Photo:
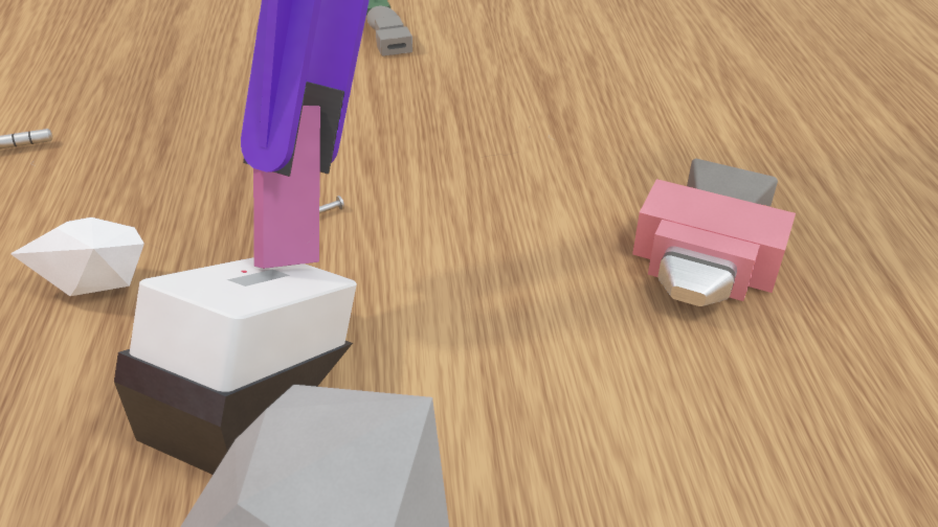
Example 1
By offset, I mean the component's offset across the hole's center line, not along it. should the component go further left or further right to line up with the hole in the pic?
further left
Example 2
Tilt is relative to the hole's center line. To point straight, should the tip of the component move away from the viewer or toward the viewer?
away
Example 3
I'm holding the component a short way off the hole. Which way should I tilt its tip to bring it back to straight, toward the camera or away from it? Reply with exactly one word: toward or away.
away
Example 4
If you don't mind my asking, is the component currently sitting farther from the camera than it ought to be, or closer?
farther
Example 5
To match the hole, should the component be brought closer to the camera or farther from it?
Closer
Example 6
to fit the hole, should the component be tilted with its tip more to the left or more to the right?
left
